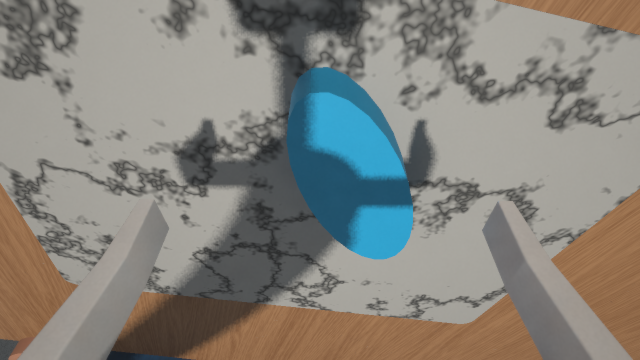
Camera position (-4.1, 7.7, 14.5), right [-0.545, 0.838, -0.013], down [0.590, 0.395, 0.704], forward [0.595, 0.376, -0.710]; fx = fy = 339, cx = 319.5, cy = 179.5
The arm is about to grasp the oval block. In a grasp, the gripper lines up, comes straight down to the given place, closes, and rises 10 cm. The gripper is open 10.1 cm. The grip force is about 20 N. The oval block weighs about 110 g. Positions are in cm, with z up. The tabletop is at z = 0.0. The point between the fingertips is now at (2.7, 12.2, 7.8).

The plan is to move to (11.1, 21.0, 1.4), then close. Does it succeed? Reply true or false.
false

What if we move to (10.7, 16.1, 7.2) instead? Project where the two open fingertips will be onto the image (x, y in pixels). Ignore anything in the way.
(202, 315) and (401, 317)

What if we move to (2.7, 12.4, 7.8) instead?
(169, 217) and (493, 219)

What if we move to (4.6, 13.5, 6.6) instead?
(194, 229) and (459, 231)

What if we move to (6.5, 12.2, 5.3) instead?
(158, 215) and (393, 217)
